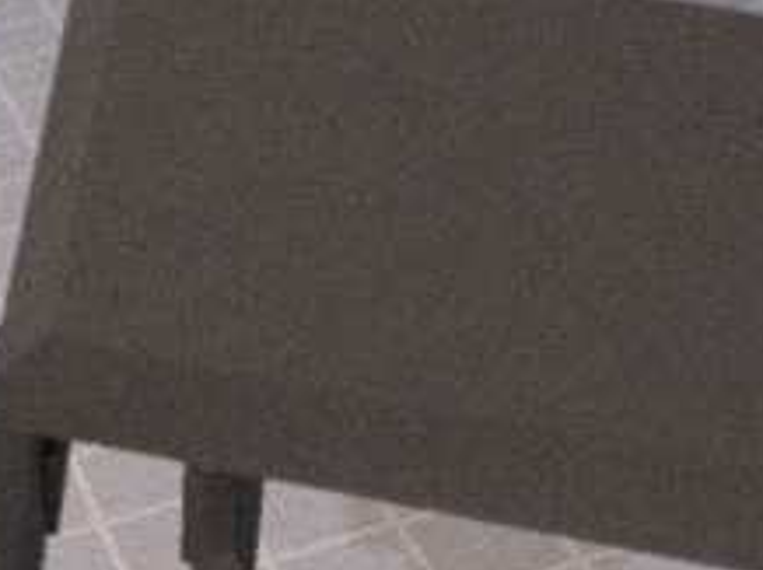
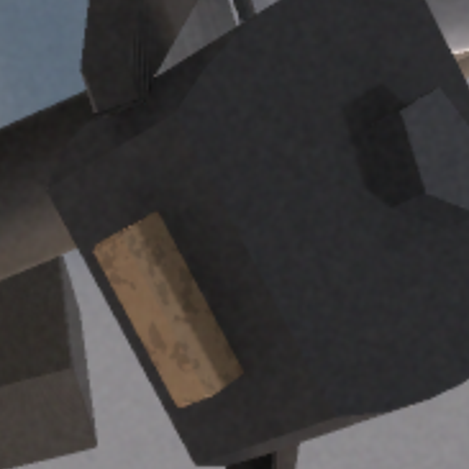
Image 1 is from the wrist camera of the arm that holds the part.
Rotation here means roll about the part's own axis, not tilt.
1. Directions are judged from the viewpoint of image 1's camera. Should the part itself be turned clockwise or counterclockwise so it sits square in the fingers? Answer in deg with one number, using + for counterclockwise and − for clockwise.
+13
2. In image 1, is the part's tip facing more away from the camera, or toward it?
away
